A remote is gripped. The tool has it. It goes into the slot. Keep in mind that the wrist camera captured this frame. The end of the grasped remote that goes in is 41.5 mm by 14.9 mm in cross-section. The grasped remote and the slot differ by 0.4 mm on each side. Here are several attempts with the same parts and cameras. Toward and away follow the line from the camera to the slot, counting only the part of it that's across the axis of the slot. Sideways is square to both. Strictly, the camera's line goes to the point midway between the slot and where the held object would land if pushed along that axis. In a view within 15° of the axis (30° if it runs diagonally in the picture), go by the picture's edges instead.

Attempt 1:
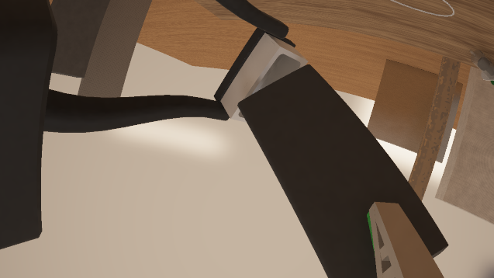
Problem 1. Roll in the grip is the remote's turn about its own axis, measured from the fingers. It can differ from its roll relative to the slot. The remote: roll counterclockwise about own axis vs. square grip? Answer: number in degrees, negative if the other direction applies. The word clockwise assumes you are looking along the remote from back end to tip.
27.4

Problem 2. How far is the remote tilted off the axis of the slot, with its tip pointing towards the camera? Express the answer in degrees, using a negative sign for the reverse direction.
-2.1

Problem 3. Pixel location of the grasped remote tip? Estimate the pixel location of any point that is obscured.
(277, 92)

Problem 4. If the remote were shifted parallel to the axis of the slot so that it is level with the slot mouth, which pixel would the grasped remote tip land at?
(270, 83)

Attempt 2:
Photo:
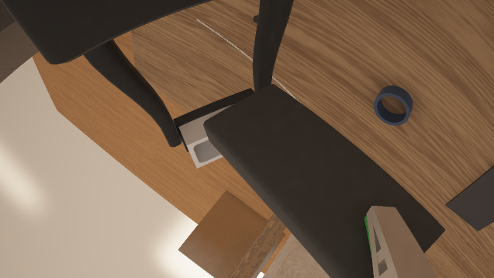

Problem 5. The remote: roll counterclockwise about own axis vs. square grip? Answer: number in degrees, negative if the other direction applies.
11.6

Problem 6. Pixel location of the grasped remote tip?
(242, 112)

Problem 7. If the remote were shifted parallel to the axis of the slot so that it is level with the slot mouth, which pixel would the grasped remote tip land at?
(235, 102)

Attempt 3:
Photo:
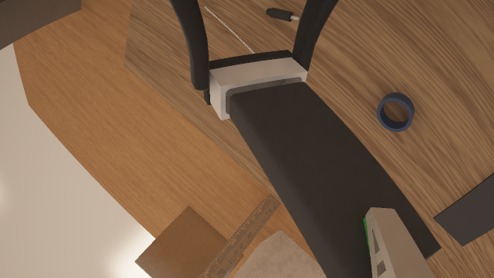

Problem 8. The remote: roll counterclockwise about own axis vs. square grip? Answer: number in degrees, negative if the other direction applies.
0.0

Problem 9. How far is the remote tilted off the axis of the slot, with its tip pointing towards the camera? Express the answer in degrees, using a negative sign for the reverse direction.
0.0

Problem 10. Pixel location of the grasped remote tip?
(268, 98)

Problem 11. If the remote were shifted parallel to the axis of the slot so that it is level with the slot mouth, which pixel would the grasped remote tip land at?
(264, 94)

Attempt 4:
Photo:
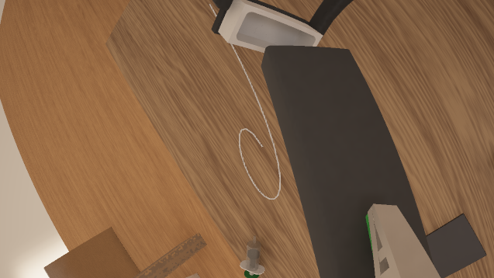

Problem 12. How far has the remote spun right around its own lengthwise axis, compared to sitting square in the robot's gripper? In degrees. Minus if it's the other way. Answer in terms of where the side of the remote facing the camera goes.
1.5

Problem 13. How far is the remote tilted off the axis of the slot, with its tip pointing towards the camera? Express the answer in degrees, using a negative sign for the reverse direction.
6.5

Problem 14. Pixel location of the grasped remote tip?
(306, 57)

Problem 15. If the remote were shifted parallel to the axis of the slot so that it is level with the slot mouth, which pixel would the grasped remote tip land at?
(288, 41)
